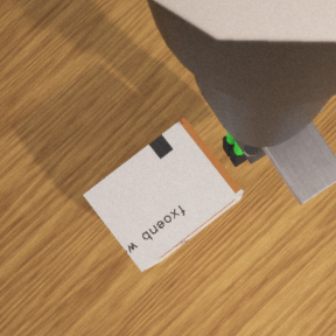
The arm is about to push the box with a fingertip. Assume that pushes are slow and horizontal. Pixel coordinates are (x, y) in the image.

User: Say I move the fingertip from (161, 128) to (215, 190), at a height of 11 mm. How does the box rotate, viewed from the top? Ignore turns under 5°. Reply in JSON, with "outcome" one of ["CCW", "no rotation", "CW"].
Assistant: {"outcome": "CW"}
